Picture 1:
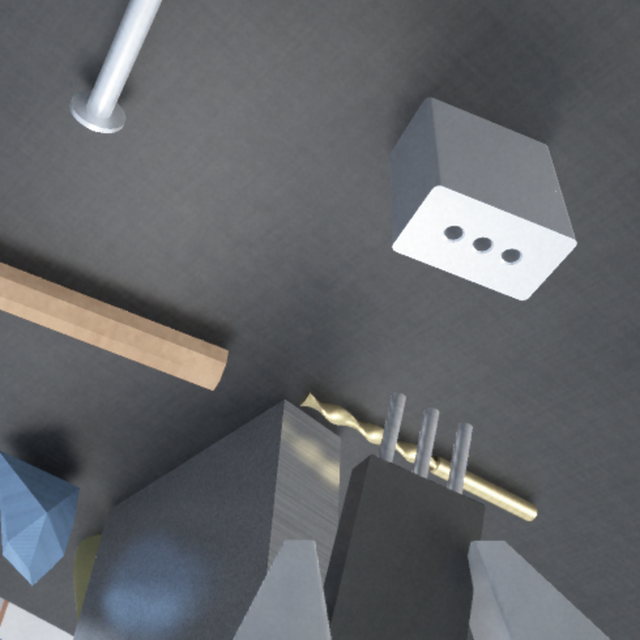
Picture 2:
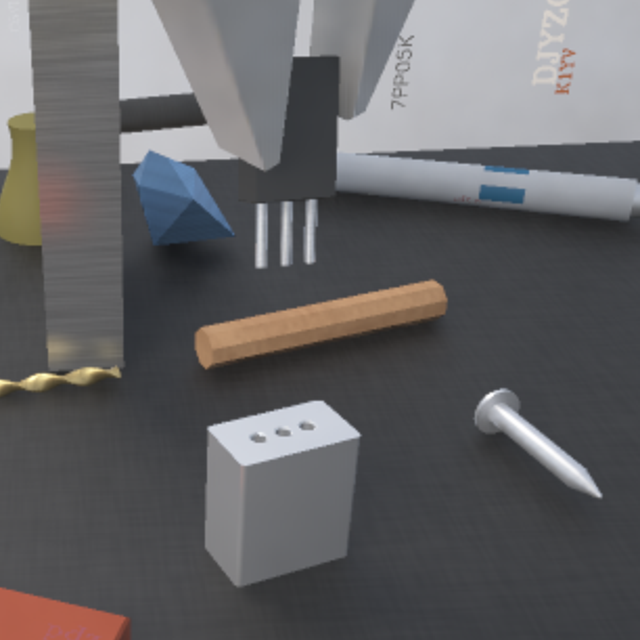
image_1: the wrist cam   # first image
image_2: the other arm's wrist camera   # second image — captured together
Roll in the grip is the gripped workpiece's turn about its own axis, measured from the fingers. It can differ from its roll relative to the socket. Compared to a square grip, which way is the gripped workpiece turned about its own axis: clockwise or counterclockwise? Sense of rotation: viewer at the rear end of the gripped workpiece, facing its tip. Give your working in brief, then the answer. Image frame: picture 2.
Across its tip, its midline runs from (256, 267) to (313, 261)
Square in the fingers, that would run from (262, 268) to (308, 260)
So it's rolled about 15° clockwise
So: Clockwise

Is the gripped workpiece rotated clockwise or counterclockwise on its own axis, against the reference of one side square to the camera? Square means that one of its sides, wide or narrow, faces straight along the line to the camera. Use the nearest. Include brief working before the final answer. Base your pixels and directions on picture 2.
Across its tip, its midline runs from (256, 267) to (313, 261)
Square to the camera, that would run from (251, 264) to (319, 264)
So it's rolled about 33° counterclockwise
So: Counterclockwise

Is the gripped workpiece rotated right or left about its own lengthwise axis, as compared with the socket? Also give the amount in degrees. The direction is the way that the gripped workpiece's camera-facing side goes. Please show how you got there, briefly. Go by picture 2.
Across its tip, its midline runs from (256, 267) to (313, 261)
Matched to the socket, that would run from (256, 267) to (314, 261)
So it's rolled about 2° right
So: Right, 2°

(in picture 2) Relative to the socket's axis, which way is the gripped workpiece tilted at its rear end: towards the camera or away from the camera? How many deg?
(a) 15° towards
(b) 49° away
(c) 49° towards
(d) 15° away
d

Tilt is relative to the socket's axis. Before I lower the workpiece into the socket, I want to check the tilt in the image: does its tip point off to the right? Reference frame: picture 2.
Yes

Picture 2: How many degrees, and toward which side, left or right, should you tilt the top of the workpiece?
3 degrees, right

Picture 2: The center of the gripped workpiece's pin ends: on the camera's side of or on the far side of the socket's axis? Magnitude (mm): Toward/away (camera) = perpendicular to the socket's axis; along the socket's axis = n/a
Far side, 11.3 mm
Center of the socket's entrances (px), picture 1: (482, 245)
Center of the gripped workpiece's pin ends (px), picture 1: (431, 411)
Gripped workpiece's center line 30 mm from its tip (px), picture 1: (390, 625)
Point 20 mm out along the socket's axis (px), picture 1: (496, 334)
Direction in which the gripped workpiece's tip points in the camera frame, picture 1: [0.34, -0.74, 0.58]
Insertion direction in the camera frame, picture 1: [0.17, -0.63, 0.76]
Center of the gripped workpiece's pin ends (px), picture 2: (285, 264)
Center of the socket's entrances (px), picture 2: (283, 431)
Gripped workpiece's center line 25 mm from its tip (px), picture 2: (288, 120)
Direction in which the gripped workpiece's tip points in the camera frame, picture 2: [0.03, 0.96, 0.27]
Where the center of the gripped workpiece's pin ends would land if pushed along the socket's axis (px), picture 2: (276, 399)
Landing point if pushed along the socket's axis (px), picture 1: (422, 279)
